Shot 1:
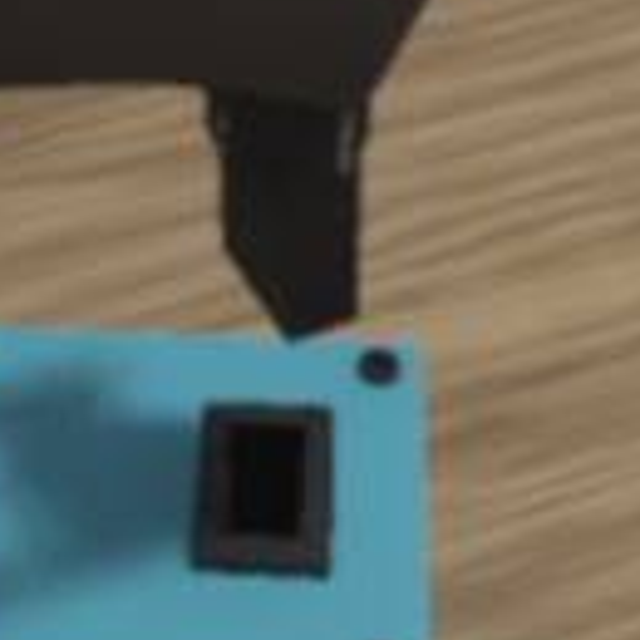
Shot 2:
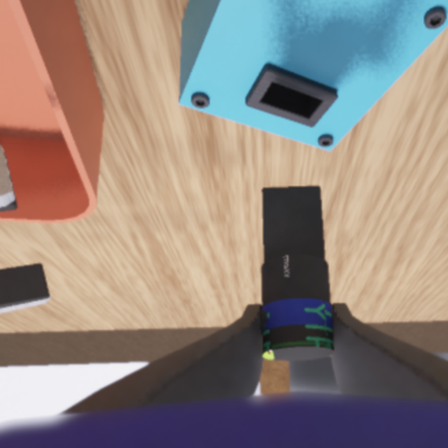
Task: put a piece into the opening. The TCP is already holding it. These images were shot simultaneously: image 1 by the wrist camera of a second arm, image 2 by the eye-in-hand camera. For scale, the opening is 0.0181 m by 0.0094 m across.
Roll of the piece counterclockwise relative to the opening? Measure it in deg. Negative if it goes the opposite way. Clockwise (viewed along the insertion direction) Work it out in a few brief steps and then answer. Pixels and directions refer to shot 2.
Across its tip, its midline runs from (263, 194) to (318, 192)
Matched to the opening, that would run from (266, 187) to (315, 199)
So it's rolled about 28° counterclockwise
=> 28

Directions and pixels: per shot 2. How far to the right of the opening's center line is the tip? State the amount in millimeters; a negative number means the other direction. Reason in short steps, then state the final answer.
Tip at (291, 193), opening at (291, 101)
Gap along the axis ≈ 31.5 mm
Pushed straight in, it lands at (287, 108)
Its miss has a component of 4.6 px left
Scale that way ≈ 3.1 px/mm
Offset = 4.6 / 3.1 = 1.5 mm
=> -1.5

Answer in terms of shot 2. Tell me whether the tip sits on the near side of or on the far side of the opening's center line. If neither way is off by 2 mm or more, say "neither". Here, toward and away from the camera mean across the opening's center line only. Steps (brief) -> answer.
Shot 2: tip at (291, 193), opening at (291, 101)
Shot 1: tip at (288, 286), opening at (264, 477)
Let g be the gap along the axis, d the offset away from shot 2's camera, and s the offset to the right in shot 2
s ≈ -1.5 mm
In shot 2 it looks 25.6 mm out along the axis: 0.75 g + 0.66 d = 25.6
In shot 1 it looks 3.2 mm across the axis (right is positive): 0.9 d - 0.43 s = 3.2
Solving: g = 31.6 mm, d = 2.8 mm
=> far side
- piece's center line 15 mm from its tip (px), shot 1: (287, 185)
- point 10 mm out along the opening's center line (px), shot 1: (263, 419)
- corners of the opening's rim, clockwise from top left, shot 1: (230, 420), (304, 423), (300, 537), (222, 533)
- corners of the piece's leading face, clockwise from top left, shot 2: (262, 187), (319, 185), (318, 200), (264, 202)
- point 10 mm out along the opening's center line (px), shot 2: (292, 128)
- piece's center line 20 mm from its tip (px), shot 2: (294, 254)
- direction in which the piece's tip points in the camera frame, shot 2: [-0.05, -0.95, 0.29]
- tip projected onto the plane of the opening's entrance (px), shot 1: (290, 477)
